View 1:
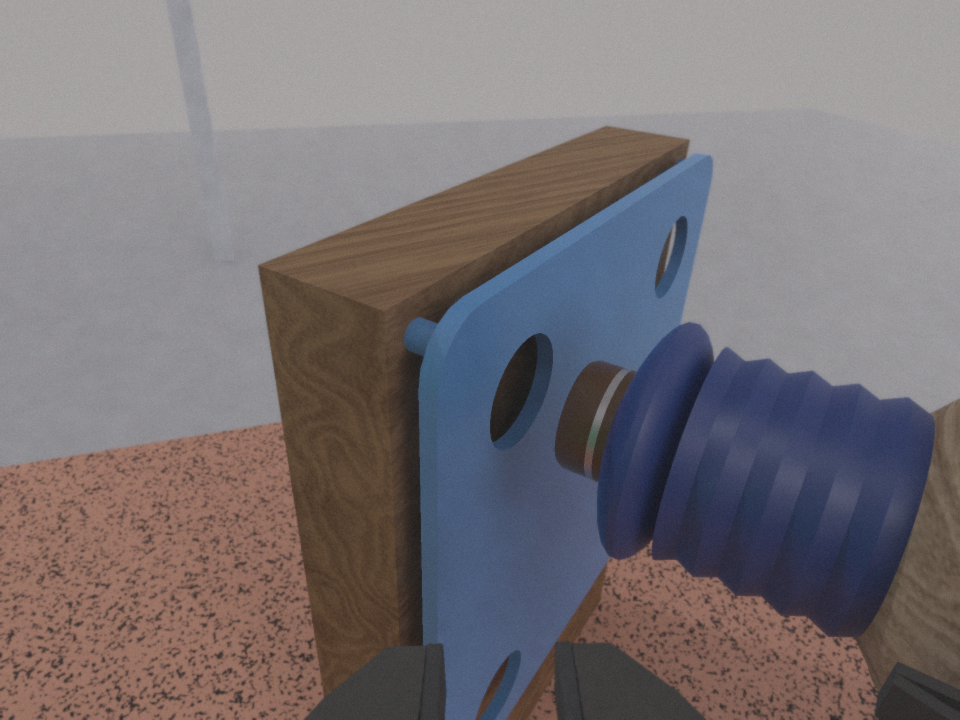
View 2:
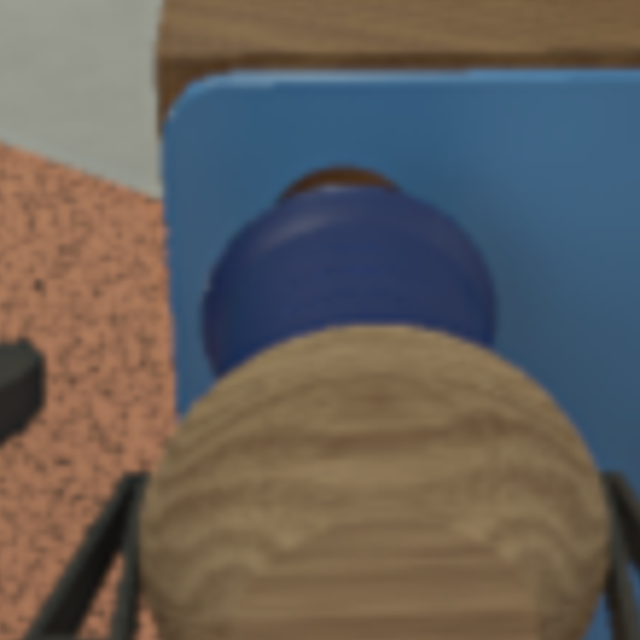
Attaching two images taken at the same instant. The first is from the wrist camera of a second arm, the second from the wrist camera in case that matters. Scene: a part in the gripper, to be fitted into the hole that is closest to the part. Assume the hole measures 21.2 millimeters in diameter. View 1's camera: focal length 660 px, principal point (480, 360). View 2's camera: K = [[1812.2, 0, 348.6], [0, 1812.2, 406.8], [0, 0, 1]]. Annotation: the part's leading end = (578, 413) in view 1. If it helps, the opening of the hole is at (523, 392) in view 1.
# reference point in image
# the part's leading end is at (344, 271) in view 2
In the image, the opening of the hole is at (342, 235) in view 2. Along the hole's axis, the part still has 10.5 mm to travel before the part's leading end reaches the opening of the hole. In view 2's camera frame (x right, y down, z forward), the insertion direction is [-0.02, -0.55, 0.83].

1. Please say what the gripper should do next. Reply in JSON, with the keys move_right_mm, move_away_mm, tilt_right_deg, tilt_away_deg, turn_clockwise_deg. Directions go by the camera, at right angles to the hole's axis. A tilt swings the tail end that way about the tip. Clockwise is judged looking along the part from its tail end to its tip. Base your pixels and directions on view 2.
{"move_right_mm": 0.0, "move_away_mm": 0.2, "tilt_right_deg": -2, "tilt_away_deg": 1, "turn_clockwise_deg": 0}
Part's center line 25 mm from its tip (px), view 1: (735, 468)
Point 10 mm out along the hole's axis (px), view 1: (576, 412)
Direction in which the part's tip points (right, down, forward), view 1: [-0.85, -0.29, 0.44]
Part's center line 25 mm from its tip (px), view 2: (354, 369)
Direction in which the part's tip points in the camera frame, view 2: [-0.05, -0.54, 0.84]
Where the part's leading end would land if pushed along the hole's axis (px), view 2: (342, 234)
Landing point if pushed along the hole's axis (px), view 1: (523, 391)
